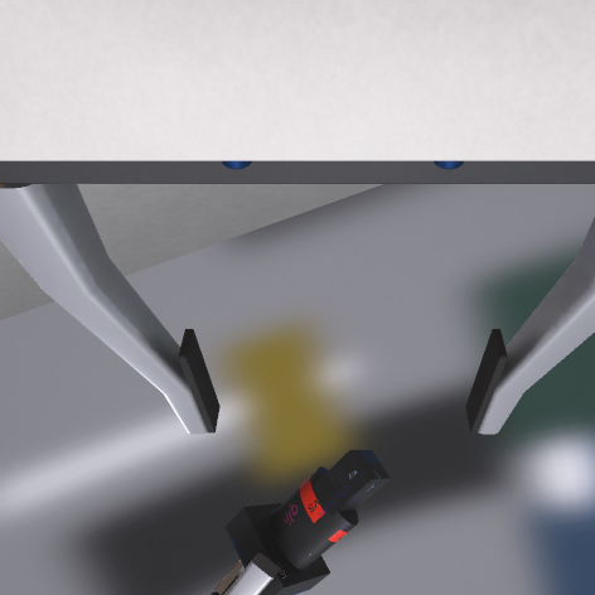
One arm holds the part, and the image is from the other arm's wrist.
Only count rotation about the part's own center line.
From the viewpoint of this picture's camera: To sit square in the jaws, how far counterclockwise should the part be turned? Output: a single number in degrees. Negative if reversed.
28
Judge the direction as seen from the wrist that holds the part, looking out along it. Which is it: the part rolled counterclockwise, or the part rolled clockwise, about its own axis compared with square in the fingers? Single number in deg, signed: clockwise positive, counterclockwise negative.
-28
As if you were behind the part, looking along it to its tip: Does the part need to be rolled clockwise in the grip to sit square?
yes
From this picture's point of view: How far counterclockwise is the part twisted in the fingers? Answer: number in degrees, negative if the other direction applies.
-28
